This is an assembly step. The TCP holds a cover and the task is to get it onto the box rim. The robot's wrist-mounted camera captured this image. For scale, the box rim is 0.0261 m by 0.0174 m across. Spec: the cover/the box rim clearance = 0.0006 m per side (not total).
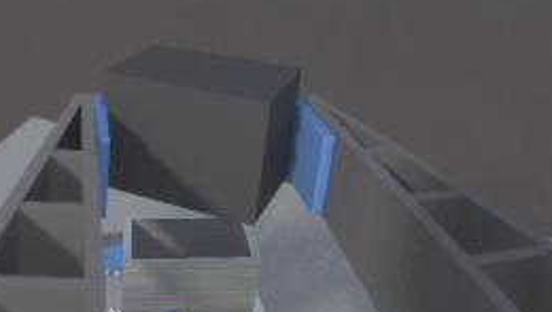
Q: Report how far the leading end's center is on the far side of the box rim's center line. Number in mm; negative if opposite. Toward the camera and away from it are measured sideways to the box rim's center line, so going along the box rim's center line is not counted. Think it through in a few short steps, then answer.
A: Leading end at (195, 182), box rim at (189, 237)
Gap along the axis ≈ 13.8 mm
Pushed straight on, it lands at (191, 244)
Its miss has a component of 6.9 px towards the camera
Scale that way ≈ 2.65 px/mm
Offset = 6.9 / 2.65 = 2.6 mm
Answer: -2.6

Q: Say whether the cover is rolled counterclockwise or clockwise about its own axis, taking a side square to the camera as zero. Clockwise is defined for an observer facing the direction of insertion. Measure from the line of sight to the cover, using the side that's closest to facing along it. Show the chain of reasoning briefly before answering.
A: Across its leading end, its midline runs from (124, 164) to (271, 200)
Square to the camera, that would run from (116, 175) to (274, 188)
So it's rolled about 20° clockwise
Answer: Clockwise

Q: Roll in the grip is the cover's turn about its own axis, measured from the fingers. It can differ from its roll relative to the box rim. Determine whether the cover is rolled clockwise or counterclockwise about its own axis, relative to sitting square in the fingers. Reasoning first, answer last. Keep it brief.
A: Across its leading end, its midline runs from (124, 164) to (271, 200)
Square in the fingers, that would run from (115, 182) to (272, 181)
So it's rolled about 31° clockwise
Answer: Clockwise

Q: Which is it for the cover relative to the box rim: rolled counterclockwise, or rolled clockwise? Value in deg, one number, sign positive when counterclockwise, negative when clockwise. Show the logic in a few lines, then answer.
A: Across its leading end, its midline runs from (124, 164) to (271, 200)
Matched to the box rim, that would run from (115, 180) to (273, 183)
So it's rolled about 28° clockwise
Answer: -28

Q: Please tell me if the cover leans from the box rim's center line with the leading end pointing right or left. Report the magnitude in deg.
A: 2° left

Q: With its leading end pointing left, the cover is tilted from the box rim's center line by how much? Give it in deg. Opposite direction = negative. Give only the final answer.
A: +2
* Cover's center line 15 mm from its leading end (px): (202, 108)
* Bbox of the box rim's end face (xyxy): [123, 214, 261, 261]
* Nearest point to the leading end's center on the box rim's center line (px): (193, 176)
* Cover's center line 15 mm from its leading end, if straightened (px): (199, 108)
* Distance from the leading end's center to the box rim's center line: 2.7 mm
